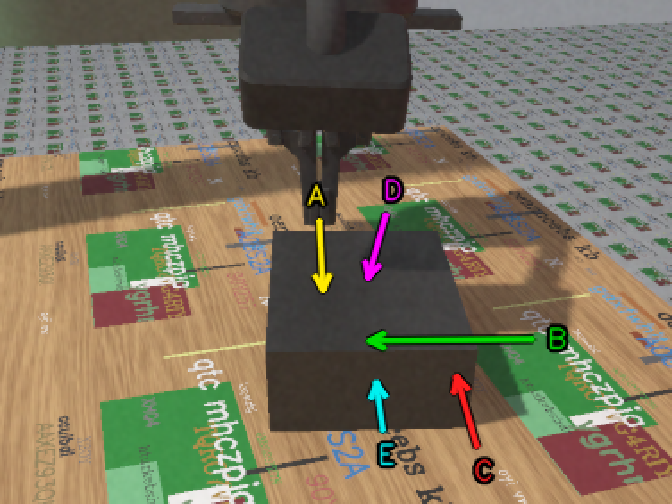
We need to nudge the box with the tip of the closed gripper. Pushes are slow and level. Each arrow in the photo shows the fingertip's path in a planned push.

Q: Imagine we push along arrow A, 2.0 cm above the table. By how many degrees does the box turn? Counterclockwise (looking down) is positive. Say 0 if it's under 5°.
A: 8

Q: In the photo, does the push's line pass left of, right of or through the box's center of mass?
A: Left of it

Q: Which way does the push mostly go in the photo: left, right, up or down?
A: down
